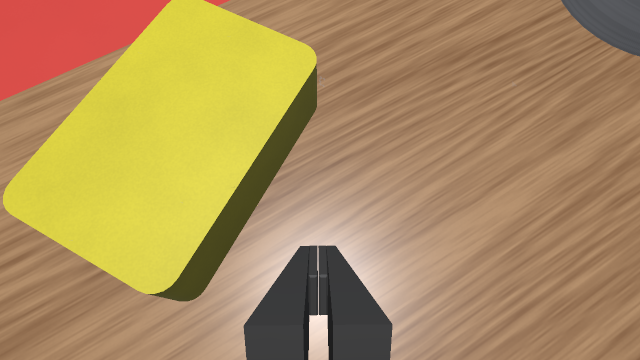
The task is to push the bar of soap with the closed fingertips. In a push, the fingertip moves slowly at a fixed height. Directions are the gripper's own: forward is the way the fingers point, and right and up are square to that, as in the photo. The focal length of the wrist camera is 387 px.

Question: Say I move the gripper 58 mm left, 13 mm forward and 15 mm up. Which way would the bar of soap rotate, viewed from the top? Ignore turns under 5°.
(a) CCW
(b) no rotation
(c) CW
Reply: c

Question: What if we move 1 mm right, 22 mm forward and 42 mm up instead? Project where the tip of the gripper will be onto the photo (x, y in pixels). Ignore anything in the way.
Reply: (320, 113)
